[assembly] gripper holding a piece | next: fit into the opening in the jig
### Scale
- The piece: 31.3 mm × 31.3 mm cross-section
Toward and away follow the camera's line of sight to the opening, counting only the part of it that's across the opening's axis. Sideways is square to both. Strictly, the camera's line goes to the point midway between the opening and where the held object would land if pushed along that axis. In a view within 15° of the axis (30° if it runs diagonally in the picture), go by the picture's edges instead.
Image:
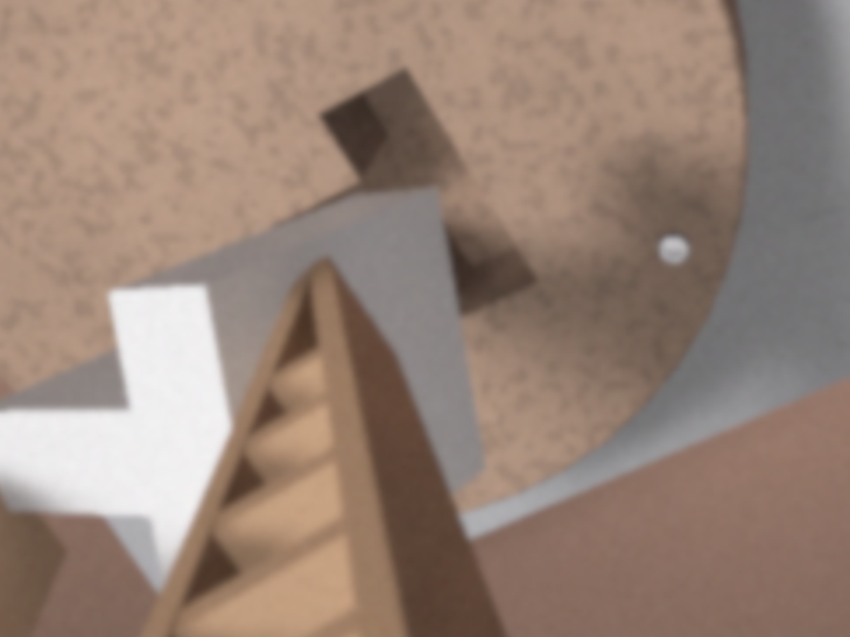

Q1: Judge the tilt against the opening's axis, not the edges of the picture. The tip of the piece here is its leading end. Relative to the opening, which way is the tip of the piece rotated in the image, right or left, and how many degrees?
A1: Right, 21 degrees
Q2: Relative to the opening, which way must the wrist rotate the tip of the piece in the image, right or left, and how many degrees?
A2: Left, 21 degrees
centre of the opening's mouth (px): [366, 229]
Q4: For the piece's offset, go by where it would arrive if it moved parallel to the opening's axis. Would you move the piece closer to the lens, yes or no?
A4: No
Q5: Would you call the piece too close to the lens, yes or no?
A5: Yes
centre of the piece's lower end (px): [343, 332]
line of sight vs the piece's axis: 38 degrees
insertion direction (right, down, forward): [0.15, -0.29, 0.94]
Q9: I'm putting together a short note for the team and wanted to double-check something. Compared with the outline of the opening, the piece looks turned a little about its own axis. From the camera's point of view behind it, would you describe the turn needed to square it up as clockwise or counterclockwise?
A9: Counterclockwise
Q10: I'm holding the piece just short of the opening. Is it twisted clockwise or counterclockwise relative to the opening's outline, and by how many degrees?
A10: Clockwise, 17 degrees.
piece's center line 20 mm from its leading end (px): [234, 391]
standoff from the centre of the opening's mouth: 34.7 mm
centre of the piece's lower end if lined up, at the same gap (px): [294, 354]
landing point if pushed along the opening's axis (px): [408, 210]
